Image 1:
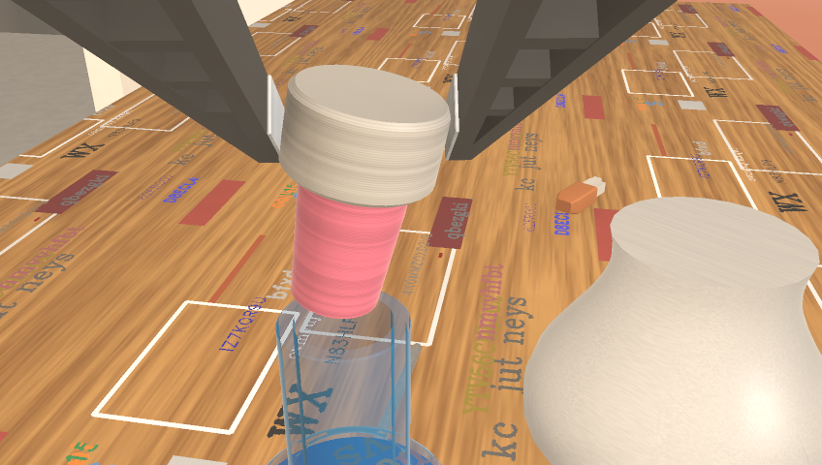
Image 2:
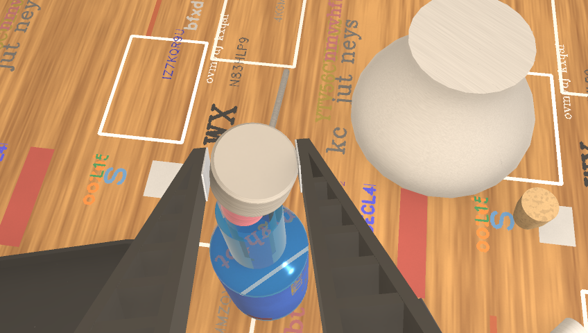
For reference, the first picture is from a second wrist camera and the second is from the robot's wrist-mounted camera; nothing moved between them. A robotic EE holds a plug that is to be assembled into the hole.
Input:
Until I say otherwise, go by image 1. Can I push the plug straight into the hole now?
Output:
No. Tilt the plug's rear end 11.1 deg left and 3.2 deg farther from the camera, pivoting on its lower end. Shift the plug 0.0014 m right and 0.0010 m farther from the camera. Then slide it straight in.
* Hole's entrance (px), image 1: (343, 320)
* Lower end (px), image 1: (334, 291)
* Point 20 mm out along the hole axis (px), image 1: (339, 231)
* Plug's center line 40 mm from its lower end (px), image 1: (371, 98)
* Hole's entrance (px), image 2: (248, 208)
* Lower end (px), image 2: (243, 204)
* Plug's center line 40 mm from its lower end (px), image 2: (255, 161)
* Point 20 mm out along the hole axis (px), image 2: (243, 188)
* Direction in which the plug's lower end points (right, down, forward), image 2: [-0.18, 0.40, 0.90]
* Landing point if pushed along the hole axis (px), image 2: (245, 211)
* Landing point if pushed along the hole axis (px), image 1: (336, 323)

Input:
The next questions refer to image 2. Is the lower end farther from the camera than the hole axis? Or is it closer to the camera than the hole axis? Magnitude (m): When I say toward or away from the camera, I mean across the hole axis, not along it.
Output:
Closer, 0.0008 m

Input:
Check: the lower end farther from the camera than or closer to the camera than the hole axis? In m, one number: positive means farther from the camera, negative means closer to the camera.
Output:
-0.0008
